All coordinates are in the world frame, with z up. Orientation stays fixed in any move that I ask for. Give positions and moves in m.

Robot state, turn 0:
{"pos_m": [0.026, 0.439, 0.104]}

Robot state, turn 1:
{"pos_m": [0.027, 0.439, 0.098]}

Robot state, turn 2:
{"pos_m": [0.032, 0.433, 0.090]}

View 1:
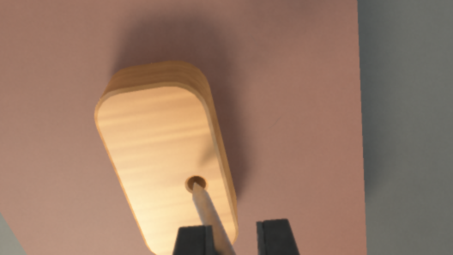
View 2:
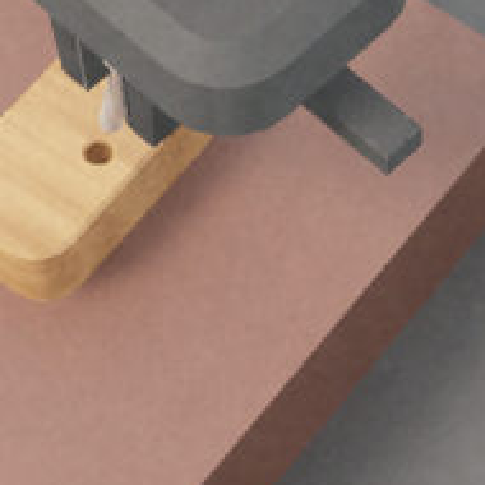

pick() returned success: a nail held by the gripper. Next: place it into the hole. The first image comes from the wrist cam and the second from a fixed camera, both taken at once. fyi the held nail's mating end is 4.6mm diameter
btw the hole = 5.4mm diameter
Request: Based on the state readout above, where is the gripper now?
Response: [0.032, 0.433, 0.090]
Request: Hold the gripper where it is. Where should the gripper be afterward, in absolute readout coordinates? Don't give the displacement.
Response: [0.032, 0.433, 0.090]
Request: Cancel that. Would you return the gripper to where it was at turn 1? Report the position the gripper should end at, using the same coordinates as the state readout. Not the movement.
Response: [0.027, 0.439, 0.098]
